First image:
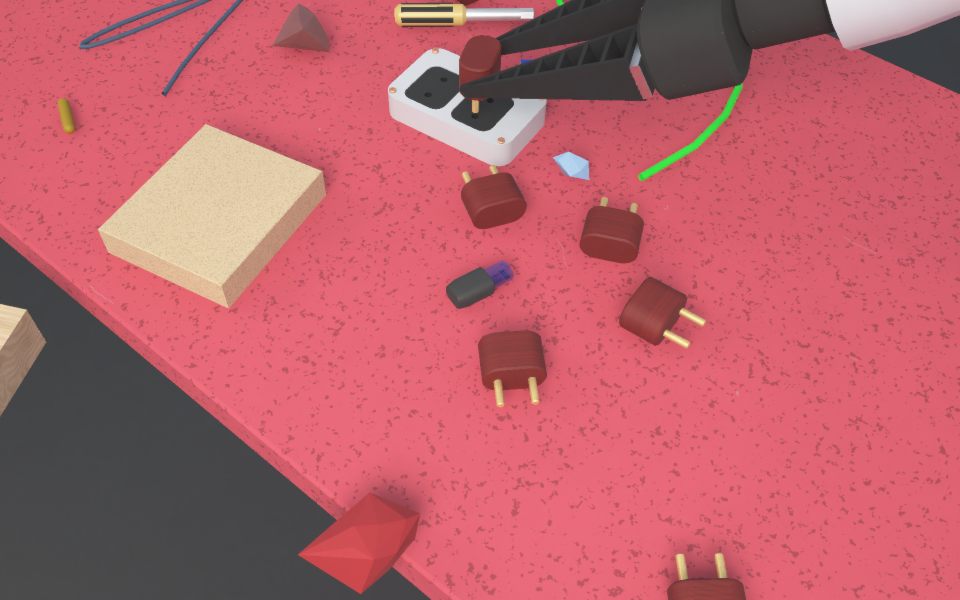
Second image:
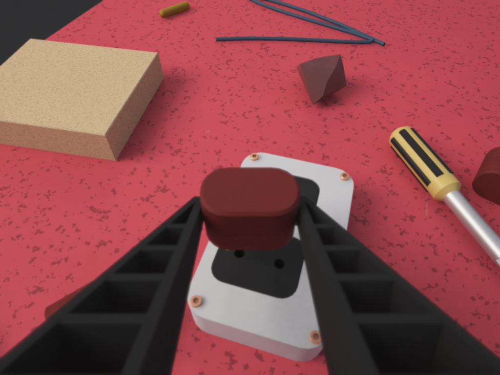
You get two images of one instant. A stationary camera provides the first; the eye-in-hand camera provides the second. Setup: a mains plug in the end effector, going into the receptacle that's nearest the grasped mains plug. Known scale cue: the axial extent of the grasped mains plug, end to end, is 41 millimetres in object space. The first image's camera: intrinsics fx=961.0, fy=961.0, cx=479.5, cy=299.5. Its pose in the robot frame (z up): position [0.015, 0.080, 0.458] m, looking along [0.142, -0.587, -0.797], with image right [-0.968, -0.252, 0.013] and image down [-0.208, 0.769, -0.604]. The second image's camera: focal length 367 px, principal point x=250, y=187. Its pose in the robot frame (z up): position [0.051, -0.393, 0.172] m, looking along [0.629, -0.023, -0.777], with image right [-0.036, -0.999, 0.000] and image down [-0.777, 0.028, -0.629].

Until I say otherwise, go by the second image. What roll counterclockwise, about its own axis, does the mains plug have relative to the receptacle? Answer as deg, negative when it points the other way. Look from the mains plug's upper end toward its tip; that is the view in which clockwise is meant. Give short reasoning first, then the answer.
Across its tip, its midline runs from x=223, y=246 to x=276, y=246
Matched to the receptacle, that would run from x=225, y=240 to x=275, y=253
So it's rolled about 17° counterclockwise
Final answer: 17
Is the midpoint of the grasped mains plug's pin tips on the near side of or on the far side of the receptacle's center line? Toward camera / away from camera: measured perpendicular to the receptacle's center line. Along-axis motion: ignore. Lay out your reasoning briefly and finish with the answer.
The second image: tip at x=250, y=246, receptacle at x=259, y=258
The first image: tip at x=479, y=102, receptacle at x=482, y=108
Let g be the gap along the axis, d the offset away from the second image's camera, and s the offset to the right in the second image
s ≈ -4.3 mm
In the second image it looks 4.9 mm out along the axis: 0.47 g + 0.88 d + 0.02 s = 4.9
In the first image it looks 4.0 mm out along the axis: 0.75 g + 0.2 d + 0.63 s = 4.0
Solving: g = 8.7 mm, d = 1.0 mm
Final answer: Far side
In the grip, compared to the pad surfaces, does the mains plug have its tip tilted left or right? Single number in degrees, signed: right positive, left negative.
0
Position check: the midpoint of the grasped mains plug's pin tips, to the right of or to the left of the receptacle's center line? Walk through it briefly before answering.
Tip at x=250, y=246, receptacle at x=259, y=258
Gap along the axis ≈ 8.7 mm
Pushed straight in, it lands at x=250, y=256
Its miss has a component of 9.3 px left
Scale that way ≈ 2.17 px/mm
Offset = 9.3 / 2.17 = 4.3 mm
Final answer: Left
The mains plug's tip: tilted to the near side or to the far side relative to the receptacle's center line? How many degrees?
0 degrees
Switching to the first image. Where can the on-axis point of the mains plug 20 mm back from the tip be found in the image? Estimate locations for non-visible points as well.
x=479, y=78
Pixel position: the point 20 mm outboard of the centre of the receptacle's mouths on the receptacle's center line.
x=483, y=85
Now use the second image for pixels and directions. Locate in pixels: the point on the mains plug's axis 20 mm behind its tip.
x=250, y=221
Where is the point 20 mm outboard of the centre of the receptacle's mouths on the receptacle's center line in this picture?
x=260, y=235
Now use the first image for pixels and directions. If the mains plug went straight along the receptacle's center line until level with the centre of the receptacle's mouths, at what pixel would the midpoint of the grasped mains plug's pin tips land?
x=479, y=112
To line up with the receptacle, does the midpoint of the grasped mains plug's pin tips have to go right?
Yes
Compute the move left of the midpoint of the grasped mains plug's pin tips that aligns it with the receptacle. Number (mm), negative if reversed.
-2.2
